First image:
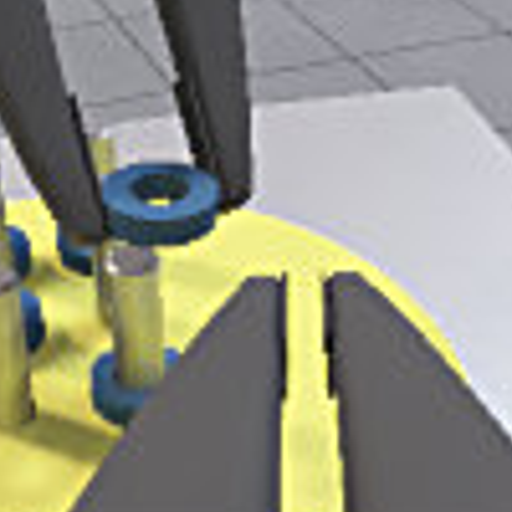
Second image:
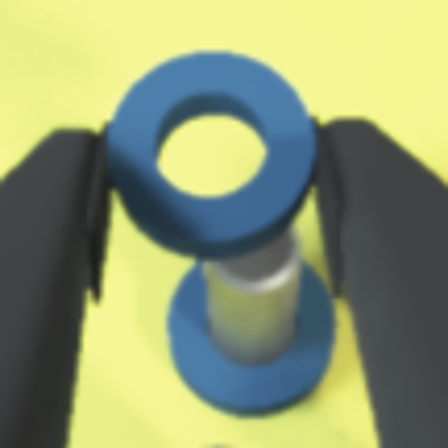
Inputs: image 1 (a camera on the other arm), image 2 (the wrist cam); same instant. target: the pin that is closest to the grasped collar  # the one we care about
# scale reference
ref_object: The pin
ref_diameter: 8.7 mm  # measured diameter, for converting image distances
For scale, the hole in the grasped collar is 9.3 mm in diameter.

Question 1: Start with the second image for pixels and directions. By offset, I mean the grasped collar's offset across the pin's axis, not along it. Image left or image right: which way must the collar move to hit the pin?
Image right

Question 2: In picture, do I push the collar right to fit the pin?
Yes

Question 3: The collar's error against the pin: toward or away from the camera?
Away

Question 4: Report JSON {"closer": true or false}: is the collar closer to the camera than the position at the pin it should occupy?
{"closer": false}
